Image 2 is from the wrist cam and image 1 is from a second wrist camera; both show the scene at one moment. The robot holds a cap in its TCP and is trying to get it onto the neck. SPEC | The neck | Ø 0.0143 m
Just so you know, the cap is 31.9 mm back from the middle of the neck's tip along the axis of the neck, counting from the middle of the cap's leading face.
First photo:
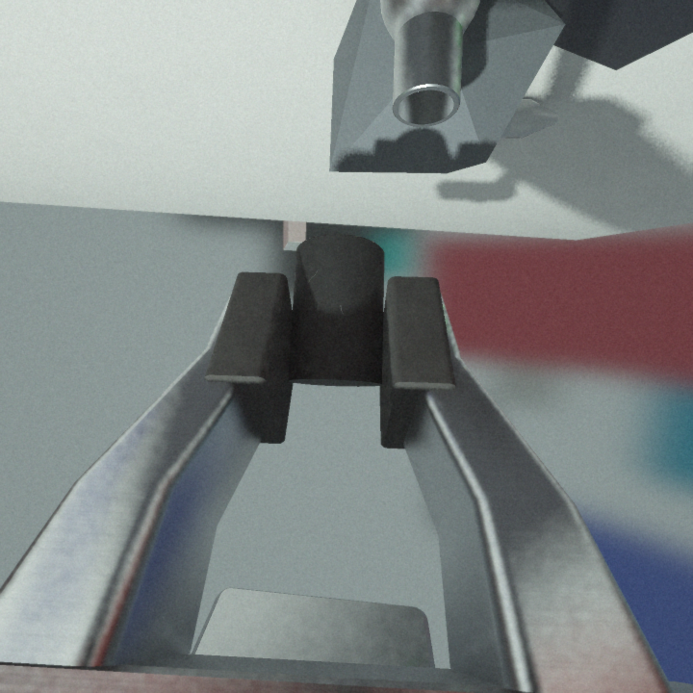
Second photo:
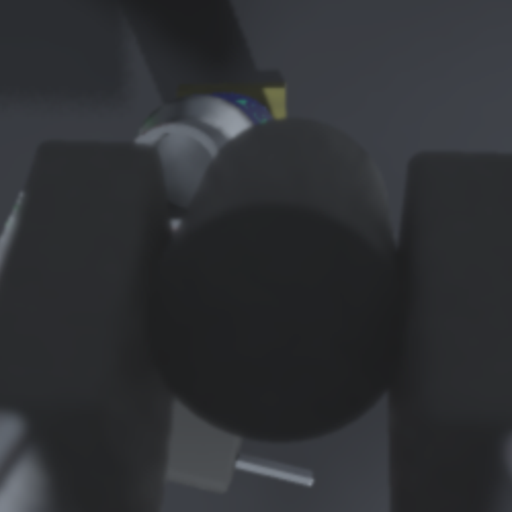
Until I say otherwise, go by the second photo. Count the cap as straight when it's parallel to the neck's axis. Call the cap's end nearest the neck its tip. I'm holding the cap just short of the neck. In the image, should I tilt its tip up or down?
Down
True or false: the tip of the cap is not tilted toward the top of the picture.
False
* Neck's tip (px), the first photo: (425, 108)
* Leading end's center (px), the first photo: (340, 253)
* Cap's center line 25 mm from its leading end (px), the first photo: (335, 367)
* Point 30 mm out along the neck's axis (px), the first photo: (419, 247)
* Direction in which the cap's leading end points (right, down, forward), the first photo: [0.04, -0.99, 0.17]
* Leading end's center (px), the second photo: (292, 212)
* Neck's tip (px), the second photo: (174, 177)
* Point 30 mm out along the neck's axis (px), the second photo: (127, 203)
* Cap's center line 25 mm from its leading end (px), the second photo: (278, 312)
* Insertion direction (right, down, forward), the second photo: [0.03, -0.25, 0.97]
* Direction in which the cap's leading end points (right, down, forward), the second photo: [0.04, -0.42, 0.91]
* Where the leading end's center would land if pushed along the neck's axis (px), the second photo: (301, 181)
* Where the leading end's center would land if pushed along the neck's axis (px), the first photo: (346, 106)
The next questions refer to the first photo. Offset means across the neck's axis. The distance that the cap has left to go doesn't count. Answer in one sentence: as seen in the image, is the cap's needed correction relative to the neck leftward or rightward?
Its needed correction is rightward.
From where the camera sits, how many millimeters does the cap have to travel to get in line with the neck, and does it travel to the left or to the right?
17.1 mm, to the right
